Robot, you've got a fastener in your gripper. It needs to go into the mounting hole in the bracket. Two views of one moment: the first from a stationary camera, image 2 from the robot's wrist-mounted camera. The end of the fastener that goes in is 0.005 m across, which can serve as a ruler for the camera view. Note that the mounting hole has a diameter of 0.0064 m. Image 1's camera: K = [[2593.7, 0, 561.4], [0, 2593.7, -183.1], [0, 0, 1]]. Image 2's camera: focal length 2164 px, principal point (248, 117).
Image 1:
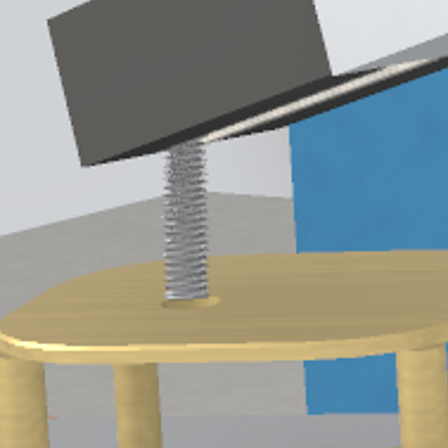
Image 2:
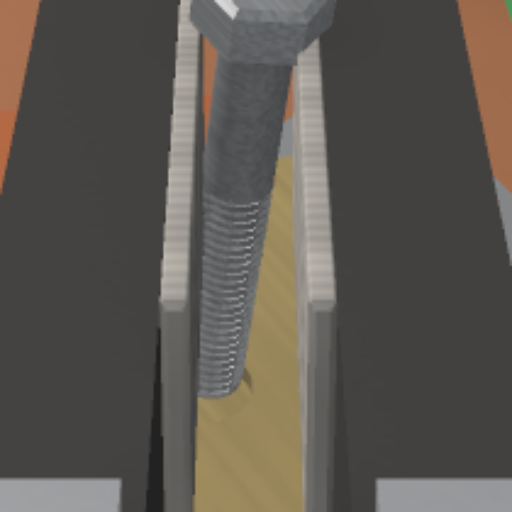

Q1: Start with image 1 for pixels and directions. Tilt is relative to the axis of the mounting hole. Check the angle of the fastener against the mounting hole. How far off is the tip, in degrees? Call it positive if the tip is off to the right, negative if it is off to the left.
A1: -3°
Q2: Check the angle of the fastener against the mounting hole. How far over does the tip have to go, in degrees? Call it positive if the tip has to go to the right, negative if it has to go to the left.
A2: +3°
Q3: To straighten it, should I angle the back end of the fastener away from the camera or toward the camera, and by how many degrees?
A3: Toward the camera, 6 degrees
